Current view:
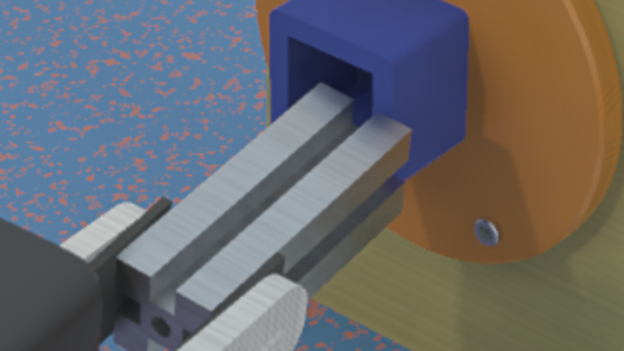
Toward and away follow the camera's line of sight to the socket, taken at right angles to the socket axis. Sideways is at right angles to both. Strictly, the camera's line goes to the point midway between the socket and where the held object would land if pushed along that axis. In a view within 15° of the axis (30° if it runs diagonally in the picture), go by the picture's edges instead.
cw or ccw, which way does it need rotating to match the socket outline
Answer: ccw
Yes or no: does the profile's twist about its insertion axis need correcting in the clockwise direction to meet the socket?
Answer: No
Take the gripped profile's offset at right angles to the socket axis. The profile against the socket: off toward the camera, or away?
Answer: toward the camera
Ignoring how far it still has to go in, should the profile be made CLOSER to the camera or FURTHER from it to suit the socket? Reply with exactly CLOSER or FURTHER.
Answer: FURTHER
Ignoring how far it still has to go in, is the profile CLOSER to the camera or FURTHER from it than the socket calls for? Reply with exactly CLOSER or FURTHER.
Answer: CLOSER
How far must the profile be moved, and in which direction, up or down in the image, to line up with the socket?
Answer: 10.2 mm up
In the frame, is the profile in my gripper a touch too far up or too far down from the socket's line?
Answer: down
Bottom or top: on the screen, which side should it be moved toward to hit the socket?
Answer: top
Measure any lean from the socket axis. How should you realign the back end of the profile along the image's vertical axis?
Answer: Tilt it up
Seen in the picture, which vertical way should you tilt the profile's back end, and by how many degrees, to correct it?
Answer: Up, 6.3°
